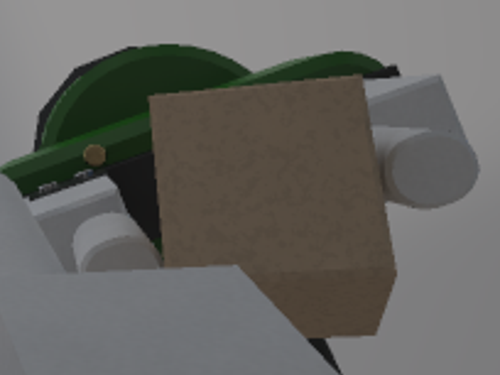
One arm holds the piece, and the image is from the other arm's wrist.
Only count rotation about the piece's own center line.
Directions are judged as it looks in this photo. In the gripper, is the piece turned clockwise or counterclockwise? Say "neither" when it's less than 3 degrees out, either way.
clockwise
